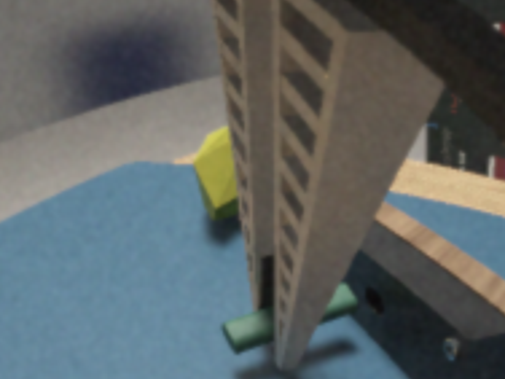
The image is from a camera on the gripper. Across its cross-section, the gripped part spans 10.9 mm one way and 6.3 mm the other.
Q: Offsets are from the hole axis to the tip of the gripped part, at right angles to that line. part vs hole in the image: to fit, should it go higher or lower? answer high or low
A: low
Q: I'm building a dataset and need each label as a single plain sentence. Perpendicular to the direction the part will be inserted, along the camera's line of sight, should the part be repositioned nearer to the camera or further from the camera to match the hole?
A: It should be repositioned nearer to the camera.
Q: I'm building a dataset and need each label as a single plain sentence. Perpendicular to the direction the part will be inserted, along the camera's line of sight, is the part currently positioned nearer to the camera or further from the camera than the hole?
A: It is positioned further from the camera.
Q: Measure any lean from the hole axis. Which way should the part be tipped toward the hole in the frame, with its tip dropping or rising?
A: dropping
